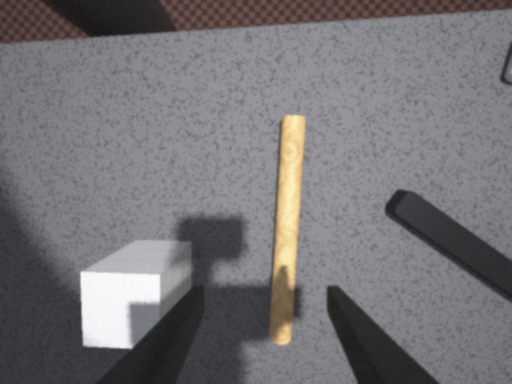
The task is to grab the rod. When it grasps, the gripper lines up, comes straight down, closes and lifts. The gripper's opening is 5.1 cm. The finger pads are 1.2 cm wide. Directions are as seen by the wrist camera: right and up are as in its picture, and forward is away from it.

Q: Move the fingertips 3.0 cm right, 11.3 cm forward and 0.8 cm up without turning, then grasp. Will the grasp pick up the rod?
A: Yes

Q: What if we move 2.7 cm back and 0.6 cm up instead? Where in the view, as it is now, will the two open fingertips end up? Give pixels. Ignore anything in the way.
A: [189, 311] and [348, 312]
